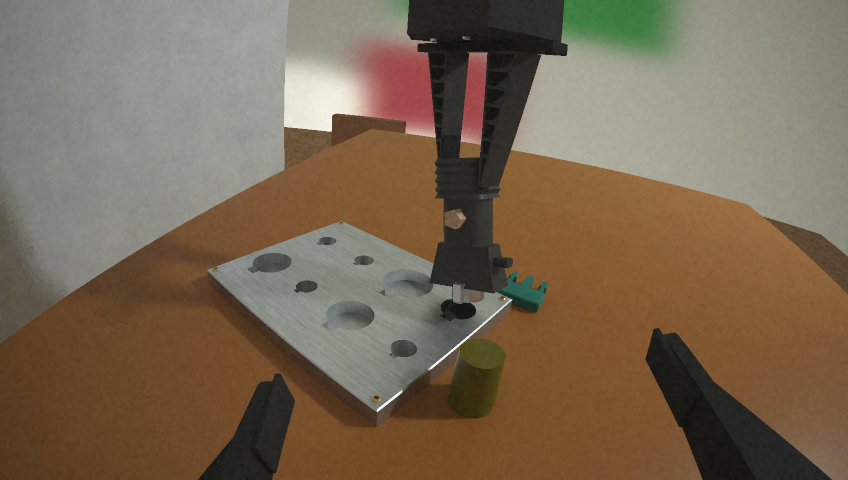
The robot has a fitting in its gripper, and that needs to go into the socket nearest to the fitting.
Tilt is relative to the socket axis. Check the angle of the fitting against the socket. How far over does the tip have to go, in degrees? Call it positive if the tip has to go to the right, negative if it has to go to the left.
-9°

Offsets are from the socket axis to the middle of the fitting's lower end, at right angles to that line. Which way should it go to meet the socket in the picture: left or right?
Left

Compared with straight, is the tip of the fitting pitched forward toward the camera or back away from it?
The tip is pitched forward toward the camera.

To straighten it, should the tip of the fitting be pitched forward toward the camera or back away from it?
The tip should be pitched back away from the camera.
